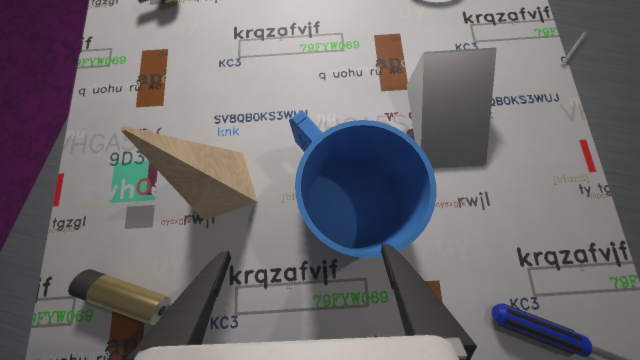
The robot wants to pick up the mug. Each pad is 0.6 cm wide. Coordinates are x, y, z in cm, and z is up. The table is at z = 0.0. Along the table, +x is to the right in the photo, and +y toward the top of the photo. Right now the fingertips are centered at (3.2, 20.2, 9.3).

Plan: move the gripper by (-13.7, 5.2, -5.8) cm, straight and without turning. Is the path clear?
No.

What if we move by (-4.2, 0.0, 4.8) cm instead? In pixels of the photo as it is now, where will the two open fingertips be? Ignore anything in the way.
(51, 260) and (282, 250)

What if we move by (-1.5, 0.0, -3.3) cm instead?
(224, 251) and (345, 246)

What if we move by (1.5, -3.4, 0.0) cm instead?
(255, 328) and (416, 321)

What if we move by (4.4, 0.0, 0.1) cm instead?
(317, 254) and (470, 247)

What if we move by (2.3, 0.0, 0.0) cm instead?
(276, 254) and (428, 247)

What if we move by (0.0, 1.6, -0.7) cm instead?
(237, 223) and (376, 216)

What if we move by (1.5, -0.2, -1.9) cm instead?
(267, 257) and (401, 251)

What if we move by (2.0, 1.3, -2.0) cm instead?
(277, 229) and (407, 223)
